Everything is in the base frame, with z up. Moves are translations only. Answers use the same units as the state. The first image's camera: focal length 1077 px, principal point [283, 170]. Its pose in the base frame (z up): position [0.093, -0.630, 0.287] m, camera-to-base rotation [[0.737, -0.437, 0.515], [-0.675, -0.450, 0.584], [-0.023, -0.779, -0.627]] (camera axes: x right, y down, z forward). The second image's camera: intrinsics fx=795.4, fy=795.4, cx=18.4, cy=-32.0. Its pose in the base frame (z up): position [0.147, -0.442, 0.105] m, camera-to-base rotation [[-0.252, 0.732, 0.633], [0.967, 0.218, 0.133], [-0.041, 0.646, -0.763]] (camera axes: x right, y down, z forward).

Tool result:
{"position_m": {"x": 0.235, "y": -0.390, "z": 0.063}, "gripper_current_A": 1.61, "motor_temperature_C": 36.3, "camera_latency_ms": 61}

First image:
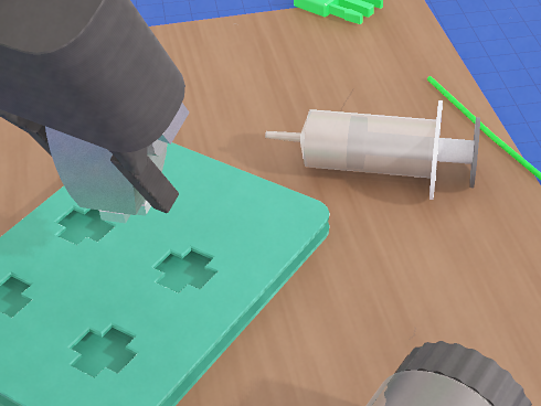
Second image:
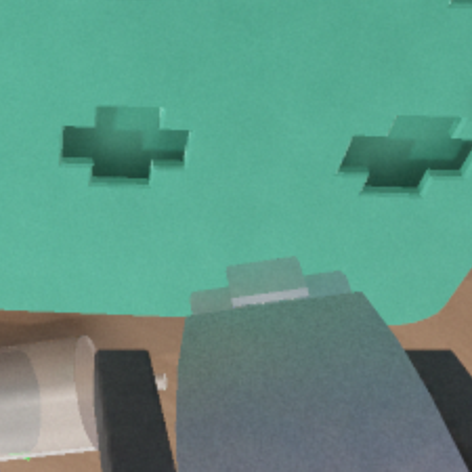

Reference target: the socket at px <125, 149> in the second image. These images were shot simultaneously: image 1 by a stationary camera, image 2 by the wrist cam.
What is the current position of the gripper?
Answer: {"x": 0.235, "y": -0.390, "z": 0.063}
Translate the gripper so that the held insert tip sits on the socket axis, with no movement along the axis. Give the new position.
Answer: {"x": 0.247, "y": -0.403, "z": 0.063}
